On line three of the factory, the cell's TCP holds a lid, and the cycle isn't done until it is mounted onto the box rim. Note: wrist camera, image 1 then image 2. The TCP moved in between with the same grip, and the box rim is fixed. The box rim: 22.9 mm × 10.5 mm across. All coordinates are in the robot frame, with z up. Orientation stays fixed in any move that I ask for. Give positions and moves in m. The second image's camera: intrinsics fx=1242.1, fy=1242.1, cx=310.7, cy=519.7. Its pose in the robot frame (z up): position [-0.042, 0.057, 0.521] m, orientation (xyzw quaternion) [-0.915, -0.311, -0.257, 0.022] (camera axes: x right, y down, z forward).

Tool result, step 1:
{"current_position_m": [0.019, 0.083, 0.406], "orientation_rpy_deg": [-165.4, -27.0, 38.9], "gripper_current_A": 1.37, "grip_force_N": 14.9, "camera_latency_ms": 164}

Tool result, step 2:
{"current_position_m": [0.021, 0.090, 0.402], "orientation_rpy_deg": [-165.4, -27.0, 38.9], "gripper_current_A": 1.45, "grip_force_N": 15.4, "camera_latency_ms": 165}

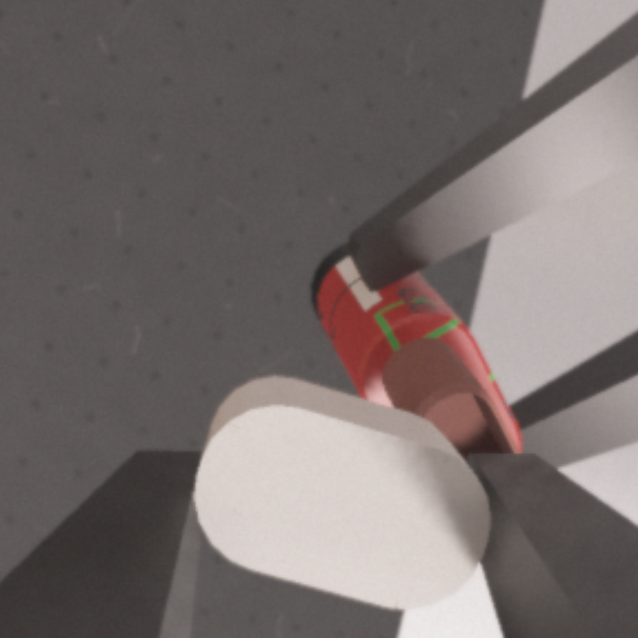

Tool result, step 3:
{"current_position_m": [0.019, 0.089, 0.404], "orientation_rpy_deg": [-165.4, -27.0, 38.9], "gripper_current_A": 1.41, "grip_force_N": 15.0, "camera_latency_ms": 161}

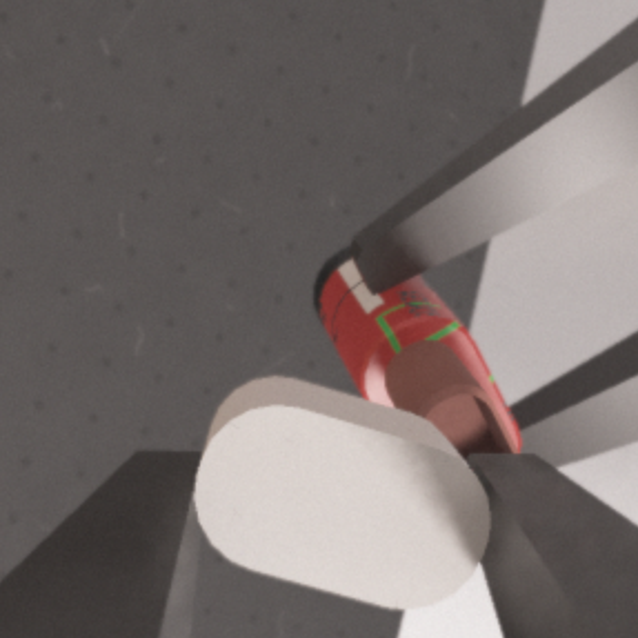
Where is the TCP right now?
[0.019, 0.089, 0.404]
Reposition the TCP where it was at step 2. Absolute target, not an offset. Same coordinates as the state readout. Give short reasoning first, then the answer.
Now at [0.019, 0.089, 0.404]
Move by [0.002, 0.001, -0.002]
x: 0.019 + 0.002 = 0.021
y: 0.089 + 0.001 = 0.090
z: 0.404 - 0.002 = 0.402
So: [0.021, 0.090, 0.402]
